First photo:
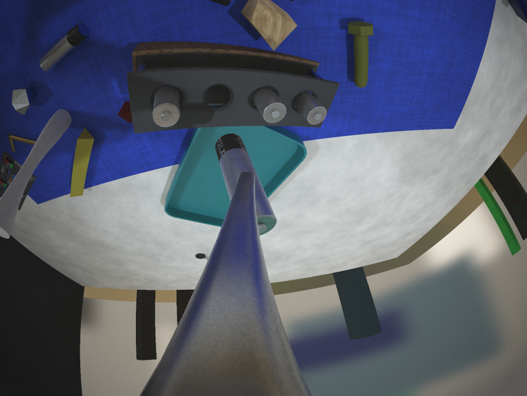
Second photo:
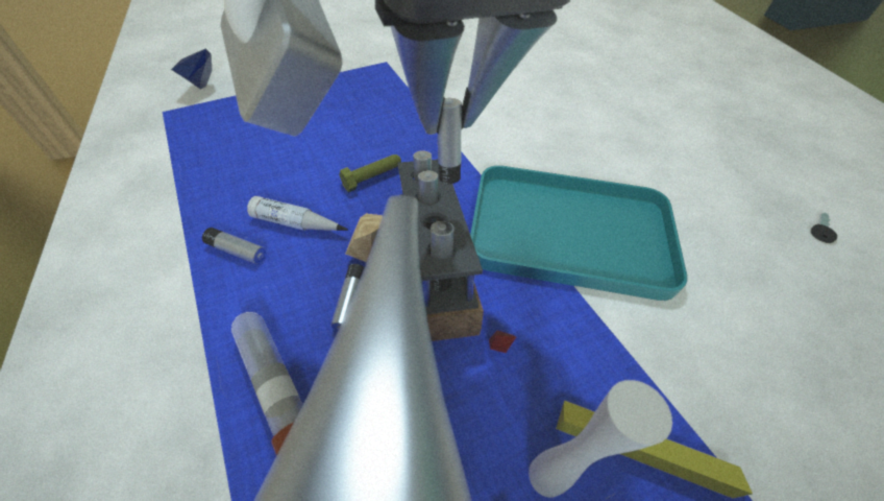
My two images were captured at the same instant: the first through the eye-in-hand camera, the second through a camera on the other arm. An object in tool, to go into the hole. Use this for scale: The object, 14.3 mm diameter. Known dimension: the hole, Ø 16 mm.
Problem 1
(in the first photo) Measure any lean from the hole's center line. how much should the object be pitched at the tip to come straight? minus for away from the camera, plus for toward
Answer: +2°
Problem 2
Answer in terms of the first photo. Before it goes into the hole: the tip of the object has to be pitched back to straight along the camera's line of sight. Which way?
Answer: Toward the lens
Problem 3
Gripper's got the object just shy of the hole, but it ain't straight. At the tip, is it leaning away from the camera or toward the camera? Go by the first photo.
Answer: Away
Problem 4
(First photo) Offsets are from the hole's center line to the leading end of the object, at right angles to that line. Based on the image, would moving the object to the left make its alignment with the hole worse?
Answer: Yes
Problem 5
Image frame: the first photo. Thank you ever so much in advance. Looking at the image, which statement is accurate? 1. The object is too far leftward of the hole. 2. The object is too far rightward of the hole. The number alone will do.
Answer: 1
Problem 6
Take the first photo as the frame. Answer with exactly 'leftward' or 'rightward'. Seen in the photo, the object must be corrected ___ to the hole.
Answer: rightward
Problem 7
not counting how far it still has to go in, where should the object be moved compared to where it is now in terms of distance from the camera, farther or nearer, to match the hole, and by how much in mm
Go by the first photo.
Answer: nearer, 9.6 mm
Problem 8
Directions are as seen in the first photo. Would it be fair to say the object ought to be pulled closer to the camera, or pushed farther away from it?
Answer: pulled
